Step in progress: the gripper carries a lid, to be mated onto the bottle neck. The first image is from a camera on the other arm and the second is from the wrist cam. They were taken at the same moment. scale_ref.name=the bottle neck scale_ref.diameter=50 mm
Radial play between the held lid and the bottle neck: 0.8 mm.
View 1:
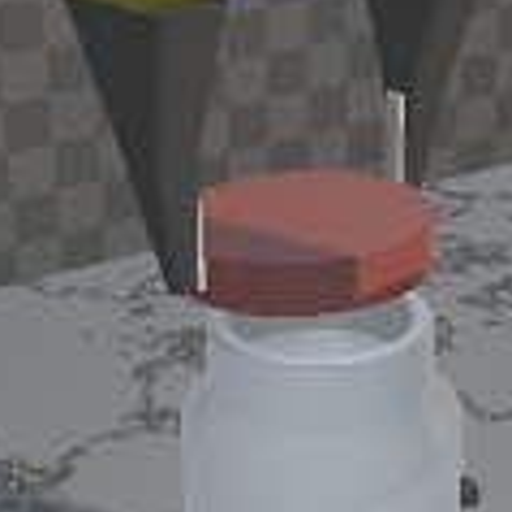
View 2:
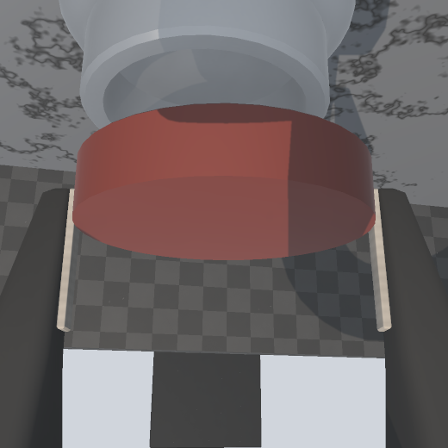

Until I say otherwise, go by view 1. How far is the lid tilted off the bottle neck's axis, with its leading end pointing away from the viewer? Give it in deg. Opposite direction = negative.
-2
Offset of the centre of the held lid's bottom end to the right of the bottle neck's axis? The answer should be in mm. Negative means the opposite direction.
-3.8
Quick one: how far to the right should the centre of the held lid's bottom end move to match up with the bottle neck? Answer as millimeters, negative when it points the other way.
3.8
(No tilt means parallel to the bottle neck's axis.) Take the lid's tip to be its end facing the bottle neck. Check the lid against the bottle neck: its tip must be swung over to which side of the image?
Left
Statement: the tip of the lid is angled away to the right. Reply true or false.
true
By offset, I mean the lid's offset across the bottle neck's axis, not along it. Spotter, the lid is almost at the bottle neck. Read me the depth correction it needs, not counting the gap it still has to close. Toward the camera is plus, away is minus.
-1.6 mm
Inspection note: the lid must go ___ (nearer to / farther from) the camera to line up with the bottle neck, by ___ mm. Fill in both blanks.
Farther from, 1.6 mm
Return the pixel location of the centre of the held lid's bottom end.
(300,264)
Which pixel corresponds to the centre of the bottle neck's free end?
(318,313)
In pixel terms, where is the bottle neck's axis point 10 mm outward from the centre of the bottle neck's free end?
(318,272)
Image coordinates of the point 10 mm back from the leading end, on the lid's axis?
(298,220)
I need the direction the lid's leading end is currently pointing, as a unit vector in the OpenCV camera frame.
[0.10, 0.93, 0.34]
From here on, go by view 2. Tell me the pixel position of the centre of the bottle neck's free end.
(205,113)
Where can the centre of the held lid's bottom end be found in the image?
(224,172)
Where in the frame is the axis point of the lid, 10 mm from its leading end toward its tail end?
(223,221)
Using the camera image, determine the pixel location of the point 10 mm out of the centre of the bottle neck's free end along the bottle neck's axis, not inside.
(204,157)
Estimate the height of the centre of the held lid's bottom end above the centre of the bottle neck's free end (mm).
12.6 mm
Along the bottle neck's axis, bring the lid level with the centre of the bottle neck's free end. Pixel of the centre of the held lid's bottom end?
(224,117)
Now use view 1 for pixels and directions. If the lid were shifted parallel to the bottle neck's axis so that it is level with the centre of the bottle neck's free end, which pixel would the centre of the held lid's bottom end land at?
(301,317)
